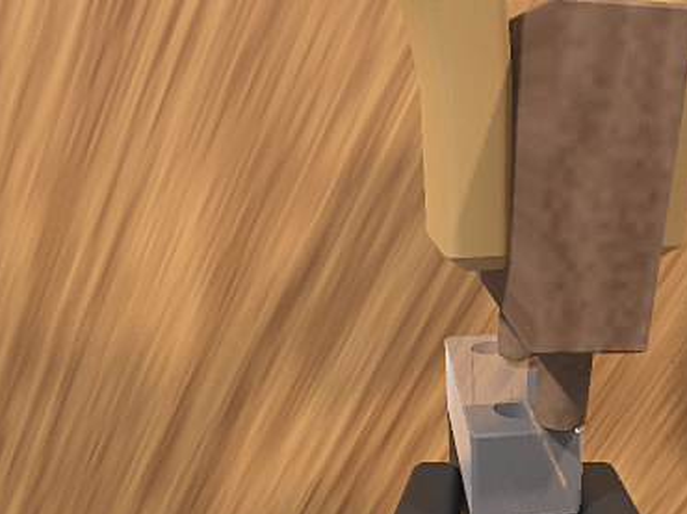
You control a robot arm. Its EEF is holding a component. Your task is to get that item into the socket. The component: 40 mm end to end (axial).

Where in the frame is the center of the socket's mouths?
[503, 374]
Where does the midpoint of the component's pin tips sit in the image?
[535, 386]
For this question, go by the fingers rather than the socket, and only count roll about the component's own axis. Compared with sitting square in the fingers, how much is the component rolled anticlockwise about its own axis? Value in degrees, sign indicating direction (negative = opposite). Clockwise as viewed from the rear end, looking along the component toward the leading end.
-3.1
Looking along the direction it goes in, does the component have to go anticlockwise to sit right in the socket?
No
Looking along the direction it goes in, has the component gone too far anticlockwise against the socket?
Yes
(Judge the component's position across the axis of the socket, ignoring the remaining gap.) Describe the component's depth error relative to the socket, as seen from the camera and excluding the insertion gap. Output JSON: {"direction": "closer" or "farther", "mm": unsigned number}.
{"direction": "closer", "mm": 7}
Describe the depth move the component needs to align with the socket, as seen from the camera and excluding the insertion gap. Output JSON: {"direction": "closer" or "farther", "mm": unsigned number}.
{"direction": "farther", "mm": 7}
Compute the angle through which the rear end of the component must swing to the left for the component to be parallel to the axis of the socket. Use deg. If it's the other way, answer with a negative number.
2.7
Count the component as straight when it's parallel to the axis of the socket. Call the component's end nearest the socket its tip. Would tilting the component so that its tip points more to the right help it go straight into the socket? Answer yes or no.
yes
